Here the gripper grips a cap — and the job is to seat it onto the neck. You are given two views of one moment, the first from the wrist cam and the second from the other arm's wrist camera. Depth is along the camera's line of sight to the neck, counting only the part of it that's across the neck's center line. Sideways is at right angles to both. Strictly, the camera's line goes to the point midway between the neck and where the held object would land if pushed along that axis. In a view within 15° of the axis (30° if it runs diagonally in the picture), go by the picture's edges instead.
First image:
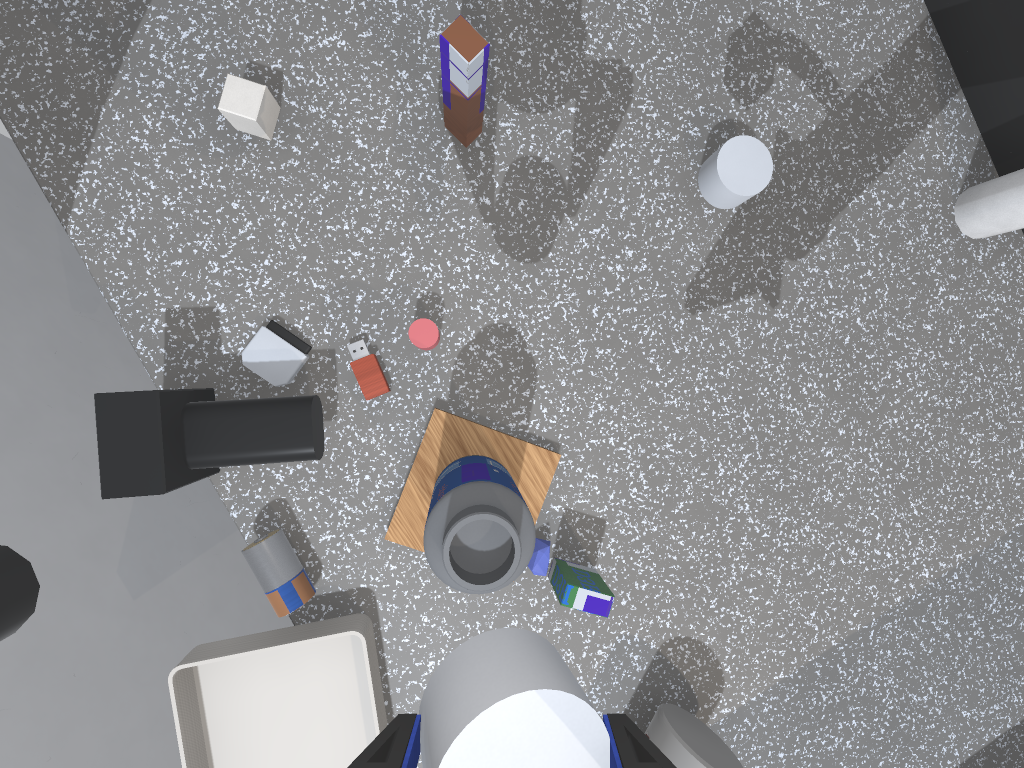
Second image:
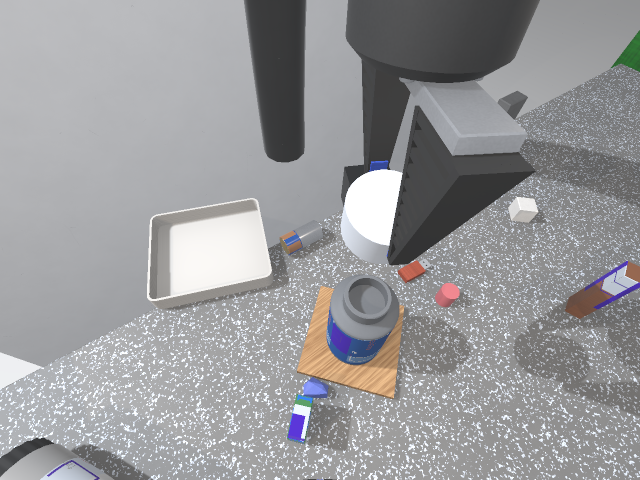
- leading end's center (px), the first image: [497, 704]
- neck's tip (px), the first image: [482, 552]
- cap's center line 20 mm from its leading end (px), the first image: [518, 765]
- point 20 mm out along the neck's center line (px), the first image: [484, 569]
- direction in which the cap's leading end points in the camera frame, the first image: [-0.29, -0.03, 0.96]
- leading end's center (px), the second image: [378, 228]
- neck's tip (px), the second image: [368, 295]
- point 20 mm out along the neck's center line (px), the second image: [372, 284]
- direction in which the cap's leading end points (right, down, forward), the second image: [-0.03, 0.41, 0.91]
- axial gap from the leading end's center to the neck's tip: 91 mm
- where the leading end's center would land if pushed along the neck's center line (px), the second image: [358, 295]
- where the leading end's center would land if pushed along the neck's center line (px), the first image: [481, 567]

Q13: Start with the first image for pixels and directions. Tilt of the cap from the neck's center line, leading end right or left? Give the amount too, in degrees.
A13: left, 10 degrees

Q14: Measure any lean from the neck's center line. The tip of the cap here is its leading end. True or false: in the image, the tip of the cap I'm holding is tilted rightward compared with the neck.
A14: False

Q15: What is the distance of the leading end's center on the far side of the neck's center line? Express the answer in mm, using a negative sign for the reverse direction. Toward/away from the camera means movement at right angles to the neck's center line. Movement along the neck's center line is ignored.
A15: 7

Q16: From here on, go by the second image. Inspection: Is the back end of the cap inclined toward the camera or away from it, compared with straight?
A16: The back end is inclined 9° toward the camera.
